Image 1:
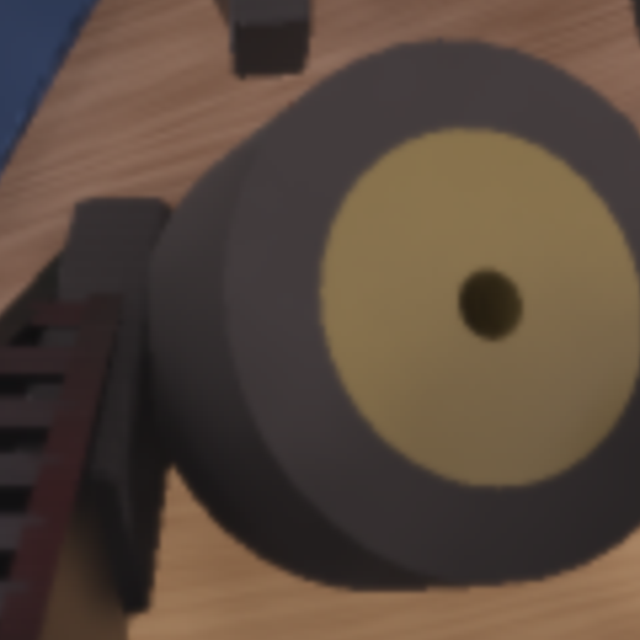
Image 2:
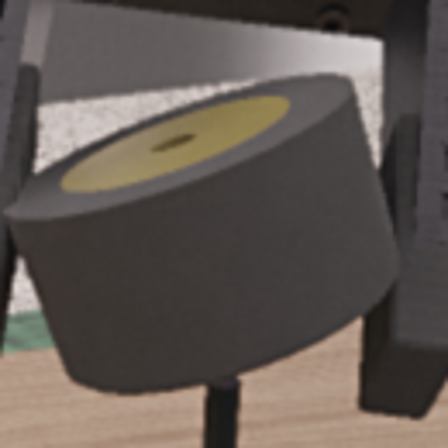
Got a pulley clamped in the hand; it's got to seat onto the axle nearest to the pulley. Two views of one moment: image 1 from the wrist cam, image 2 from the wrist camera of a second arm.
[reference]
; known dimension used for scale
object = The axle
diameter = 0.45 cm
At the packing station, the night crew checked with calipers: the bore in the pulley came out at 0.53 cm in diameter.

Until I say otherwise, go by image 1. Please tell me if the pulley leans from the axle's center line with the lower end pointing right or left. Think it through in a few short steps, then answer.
Lower end at [370, 350]
20 mm back along its center line: [483, 307]
If it were straight, that would be at [390, 303]
The difference has a component of 95.2 px right
At about 13.84 px/mm, that's 95.2 / 13.84 = 6.9 mm
Its back end leans asin(6.9 / 20) = 20° that way, so its lower end points left
Final answer: Left
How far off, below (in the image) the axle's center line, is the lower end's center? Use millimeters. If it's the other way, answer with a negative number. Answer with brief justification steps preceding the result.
Lower end at [370, 350], axle at [364, 383]
Gap along the axis ≈ 8.8 mm
Pushed straight on, it lands at [362, 367]
Its miss has a component of 16.3 px up in the image
Scale that way ≈ 11.11 px/mm
Offset = 16.3 / 11.11 = 1.5 mm
Final answer: -1.5
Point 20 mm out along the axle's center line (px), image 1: [382, 344]
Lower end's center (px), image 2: [229, 315]
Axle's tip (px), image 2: [223, 381]
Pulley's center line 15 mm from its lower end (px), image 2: [189, 194]
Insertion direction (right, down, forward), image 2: [0.00, 0.88, 0.47]
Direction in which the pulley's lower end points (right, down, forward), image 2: [0.34, 0.85, 0.41]
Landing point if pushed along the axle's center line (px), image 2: [224, 386]
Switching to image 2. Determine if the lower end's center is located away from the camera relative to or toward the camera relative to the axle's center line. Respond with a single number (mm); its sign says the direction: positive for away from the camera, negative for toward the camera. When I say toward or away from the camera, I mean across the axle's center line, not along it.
-1.5
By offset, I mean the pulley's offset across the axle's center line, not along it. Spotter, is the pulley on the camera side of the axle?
Yes
